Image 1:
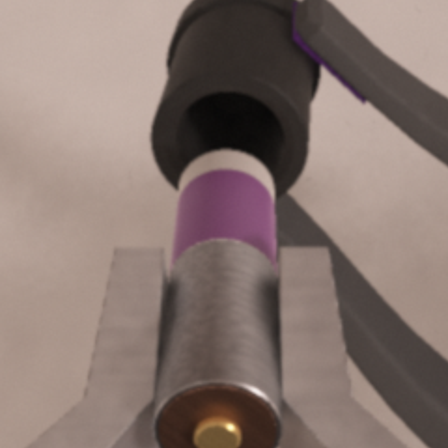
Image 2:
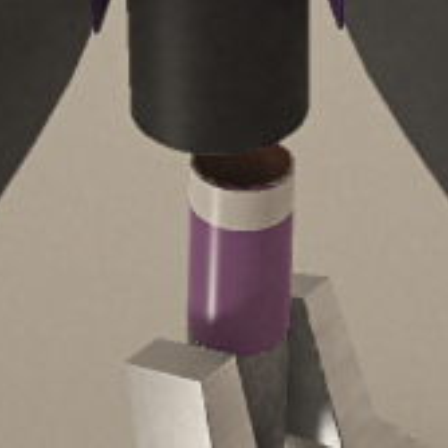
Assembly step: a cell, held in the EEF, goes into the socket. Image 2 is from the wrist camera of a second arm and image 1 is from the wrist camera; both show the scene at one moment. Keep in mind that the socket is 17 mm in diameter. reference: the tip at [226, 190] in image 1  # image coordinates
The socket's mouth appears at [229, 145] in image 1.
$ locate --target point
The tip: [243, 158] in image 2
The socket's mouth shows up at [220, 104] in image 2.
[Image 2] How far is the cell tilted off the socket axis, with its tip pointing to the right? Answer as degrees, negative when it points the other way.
2
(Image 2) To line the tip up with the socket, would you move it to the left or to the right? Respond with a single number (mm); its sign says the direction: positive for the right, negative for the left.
-3.1
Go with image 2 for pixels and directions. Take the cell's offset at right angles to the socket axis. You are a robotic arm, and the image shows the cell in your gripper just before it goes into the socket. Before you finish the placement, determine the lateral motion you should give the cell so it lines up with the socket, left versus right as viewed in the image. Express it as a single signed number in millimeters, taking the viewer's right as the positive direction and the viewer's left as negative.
-3.1 mm
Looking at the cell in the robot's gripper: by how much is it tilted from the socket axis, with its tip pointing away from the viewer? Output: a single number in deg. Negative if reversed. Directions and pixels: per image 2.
4
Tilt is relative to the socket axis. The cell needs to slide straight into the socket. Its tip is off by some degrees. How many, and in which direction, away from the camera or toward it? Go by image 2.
4 degrees, away from the camera.
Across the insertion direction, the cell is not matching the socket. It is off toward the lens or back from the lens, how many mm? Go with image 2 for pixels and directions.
Toward the lens, 3.1 mm.
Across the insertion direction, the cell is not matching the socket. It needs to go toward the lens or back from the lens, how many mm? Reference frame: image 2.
Back from the lens, 3.1 mm.
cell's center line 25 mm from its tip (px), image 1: [222, 291]
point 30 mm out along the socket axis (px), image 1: [208, 255]
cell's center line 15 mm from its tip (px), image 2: [240, 261]
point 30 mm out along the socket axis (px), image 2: [222, 295]
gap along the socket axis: 6.3 mm
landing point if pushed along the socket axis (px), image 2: [242, 116]
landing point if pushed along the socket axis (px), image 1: [230, 169]
